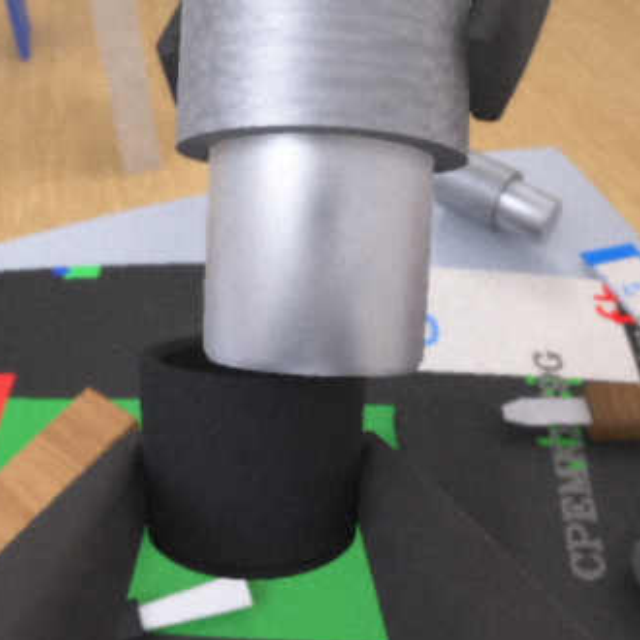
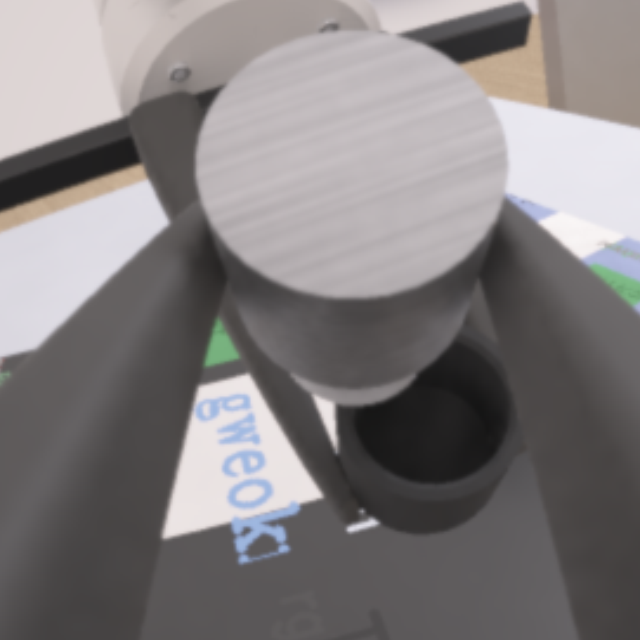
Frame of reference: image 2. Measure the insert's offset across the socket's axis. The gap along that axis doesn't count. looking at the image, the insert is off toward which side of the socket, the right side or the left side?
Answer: the left side
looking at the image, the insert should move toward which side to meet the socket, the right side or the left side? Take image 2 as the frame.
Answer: the right side
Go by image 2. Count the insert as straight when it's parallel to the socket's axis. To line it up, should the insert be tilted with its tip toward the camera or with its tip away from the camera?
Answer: Tilt it 5° with its tip toward the camera.
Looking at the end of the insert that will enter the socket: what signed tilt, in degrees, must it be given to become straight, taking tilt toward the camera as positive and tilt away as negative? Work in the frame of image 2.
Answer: 5°
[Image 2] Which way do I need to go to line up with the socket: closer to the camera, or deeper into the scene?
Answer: Closer to the camera.
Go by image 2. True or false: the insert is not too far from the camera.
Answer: False
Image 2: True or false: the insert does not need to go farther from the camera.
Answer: True
